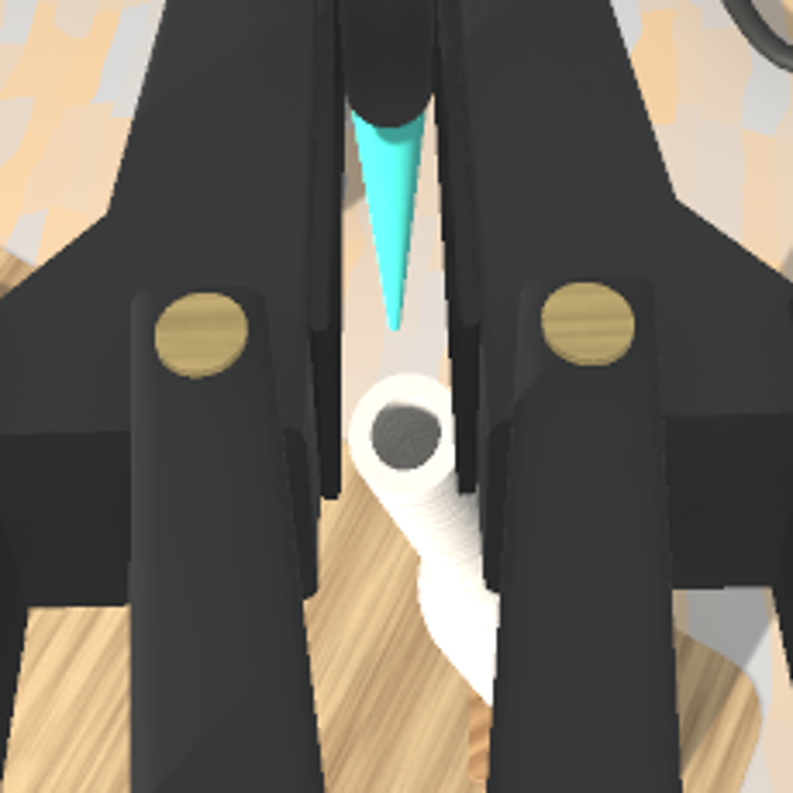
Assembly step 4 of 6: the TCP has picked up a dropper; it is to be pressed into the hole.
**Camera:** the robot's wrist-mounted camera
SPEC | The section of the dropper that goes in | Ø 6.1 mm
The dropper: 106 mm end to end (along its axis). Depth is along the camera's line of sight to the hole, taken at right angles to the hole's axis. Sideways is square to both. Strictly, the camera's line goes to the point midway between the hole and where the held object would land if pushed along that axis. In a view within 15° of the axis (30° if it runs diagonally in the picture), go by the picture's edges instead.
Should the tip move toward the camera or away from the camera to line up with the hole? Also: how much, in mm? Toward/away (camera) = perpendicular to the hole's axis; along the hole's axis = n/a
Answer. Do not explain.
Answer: Toward, 7.7 mm

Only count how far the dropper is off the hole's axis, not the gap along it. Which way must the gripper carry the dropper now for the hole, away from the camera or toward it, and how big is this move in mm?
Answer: Toward the camera, 7.7 mm.

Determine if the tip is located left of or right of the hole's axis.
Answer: Right

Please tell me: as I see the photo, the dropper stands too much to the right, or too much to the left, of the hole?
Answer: Too much to the right

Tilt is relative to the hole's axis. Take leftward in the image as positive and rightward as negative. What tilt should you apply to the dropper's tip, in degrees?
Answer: -9°

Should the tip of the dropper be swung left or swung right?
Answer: It should be swung right.

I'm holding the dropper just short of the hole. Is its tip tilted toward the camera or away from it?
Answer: Away from the camera.

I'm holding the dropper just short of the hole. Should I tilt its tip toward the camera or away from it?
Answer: Toward the camera.
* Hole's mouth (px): [405, 432]
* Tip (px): [394, 324]
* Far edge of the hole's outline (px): [388, 402]
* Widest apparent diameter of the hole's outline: 75 px
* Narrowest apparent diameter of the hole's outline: 69 px
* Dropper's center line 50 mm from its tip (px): [388, 86]
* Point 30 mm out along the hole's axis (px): [342, 327]
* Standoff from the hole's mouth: 6.5 mm
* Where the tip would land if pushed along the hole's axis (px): [406, 346]
